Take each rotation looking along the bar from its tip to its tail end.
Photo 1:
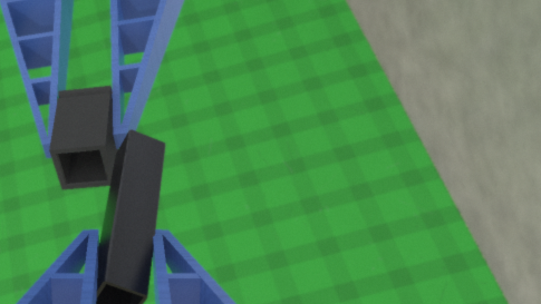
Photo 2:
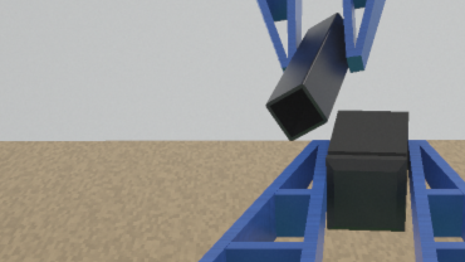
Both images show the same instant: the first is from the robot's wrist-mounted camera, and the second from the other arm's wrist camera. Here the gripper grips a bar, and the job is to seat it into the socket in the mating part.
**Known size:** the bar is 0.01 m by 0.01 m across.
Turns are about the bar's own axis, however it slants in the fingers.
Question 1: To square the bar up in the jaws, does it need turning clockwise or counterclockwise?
clockwise
